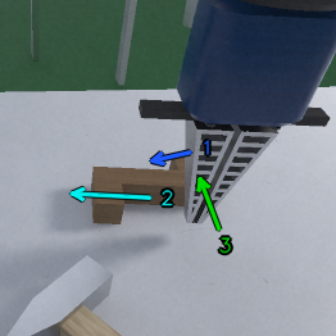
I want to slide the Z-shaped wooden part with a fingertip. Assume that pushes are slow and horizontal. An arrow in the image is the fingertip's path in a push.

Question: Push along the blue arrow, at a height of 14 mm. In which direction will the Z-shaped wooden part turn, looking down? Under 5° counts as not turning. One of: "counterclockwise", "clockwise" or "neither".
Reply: neither
